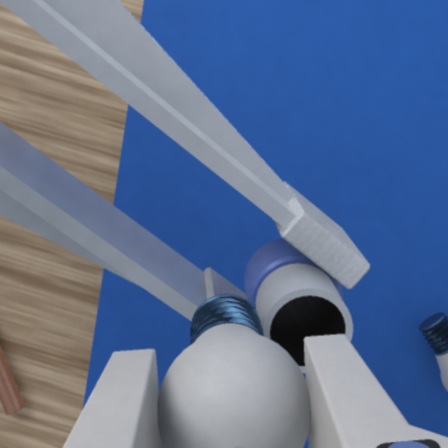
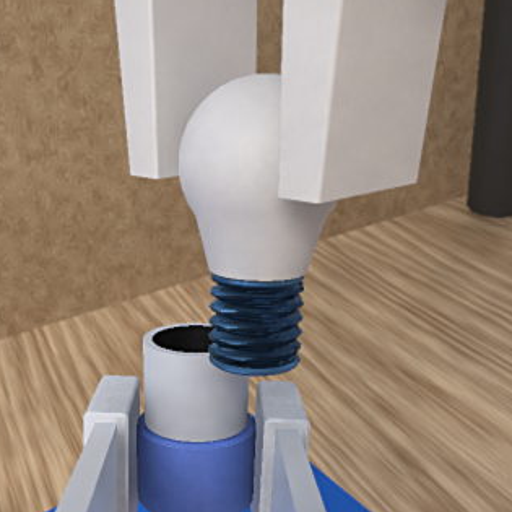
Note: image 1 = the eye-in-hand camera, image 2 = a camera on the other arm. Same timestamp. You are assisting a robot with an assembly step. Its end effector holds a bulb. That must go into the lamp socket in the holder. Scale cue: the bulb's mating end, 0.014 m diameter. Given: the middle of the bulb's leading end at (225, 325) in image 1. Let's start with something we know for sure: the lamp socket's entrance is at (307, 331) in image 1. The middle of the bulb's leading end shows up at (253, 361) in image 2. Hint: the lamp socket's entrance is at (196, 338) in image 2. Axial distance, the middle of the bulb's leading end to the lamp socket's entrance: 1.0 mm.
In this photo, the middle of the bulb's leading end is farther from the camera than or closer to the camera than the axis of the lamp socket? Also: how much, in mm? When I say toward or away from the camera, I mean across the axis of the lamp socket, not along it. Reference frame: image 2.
closer, 13.8 mm
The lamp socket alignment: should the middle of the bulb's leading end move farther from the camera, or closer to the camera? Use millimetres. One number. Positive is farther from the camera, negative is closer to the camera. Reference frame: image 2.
13.8
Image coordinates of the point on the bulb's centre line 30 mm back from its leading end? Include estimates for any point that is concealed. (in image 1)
(234, 412)
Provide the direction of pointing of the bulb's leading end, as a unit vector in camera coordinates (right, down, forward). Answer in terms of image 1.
[-0.08, -0.24, 0.97]
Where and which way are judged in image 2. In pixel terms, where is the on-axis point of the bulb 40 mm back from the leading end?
(266, 77)
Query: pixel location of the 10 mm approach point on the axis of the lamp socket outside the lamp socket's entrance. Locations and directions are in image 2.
(197, 280)
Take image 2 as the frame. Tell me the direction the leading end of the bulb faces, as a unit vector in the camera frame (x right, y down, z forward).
[-0.01, 0.95, 0.32]
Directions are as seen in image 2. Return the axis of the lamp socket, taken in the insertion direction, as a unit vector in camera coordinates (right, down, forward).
[0.00, 0.94, 0.33]
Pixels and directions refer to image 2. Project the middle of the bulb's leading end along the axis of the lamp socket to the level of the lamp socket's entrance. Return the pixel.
(253, 367)
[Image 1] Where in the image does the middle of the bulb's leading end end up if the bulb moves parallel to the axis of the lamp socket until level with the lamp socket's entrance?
(225, 323)
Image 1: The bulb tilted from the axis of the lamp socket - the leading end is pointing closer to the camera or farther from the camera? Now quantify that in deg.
closer, 1 deg
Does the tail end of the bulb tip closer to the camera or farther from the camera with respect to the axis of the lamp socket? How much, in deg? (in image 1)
farther, 1 deg
